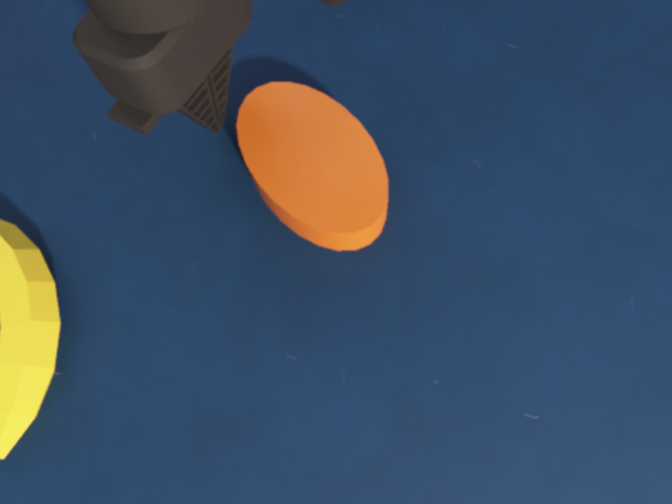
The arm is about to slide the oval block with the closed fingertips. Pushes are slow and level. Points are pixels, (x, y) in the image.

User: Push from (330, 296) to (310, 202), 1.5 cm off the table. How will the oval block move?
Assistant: It slides along with almost no turn.
